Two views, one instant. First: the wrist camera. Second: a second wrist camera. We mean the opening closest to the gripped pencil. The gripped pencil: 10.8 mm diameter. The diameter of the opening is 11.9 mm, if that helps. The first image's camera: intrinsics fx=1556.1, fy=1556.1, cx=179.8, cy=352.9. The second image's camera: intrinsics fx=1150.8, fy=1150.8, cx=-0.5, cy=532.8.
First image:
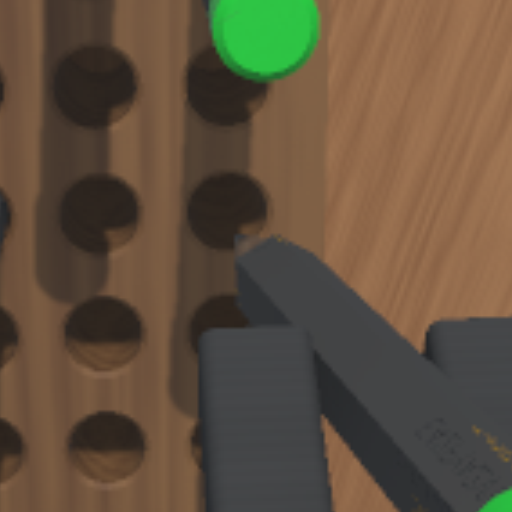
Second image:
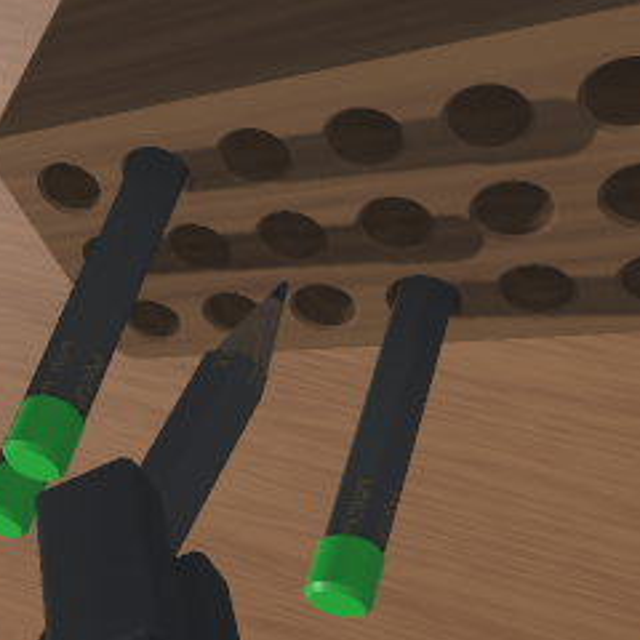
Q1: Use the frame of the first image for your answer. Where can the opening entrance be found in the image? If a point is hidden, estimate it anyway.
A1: (227, 213)

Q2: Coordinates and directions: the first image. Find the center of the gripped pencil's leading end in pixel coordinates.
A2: (238, 238)

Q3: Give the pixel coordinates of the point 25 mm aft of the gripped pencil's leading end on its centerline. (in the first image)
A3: (285, 290)

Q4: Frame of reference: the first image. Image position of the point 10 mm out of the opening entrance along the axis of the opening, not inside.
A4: (232, 234)

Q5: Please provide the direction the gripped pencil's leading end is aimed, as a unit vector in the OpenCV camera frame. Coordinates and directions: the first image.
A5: [-0.18, -0.30, 0.94]

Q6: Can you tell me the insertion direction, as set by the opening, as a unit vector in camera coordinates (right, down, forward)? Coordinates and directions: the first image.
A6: [-0.04, -0.37, 0.93]

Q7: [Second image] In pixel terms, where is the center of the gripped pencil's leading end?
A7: (285, 283)

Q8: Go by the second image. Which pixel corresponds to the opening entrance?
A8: (363, 141)

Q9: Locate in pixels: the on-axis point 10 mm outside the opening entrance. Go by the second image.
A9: (347, 186)

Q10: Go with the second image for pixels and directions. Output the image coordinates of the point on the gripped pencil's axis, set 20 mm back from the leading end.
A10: (234, 374)

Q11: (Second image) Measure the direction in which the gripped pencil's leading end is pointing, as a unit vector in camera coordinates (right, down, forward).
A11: [0.48, -0.75, 0.45]

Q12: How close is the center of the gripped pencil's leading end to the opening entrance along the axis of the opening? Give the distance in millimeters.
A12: 28.8 mm

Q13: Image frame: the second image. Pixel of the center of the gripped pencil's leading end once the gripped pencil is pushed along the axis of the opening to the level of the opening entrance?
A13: (332, 148)

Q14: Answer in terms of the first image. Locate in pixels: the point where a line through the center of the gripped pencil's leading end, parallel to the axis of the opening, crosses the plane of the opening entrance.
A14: (224, 179)

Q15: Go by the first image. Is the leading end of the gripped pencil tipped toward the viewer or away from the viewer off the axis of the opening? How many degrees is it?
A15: Away, 2°

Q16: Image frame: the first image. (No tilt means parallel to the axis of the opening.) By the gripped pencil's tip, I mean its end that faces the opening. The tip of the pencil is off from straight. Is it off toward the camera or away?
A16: away

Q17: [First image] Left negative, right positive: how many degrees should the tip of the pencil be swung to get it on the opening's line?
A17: 9°

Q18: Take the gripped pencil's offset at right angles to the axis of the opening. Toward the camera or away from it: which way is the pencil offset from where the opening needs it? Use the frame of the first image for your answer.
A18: Toward
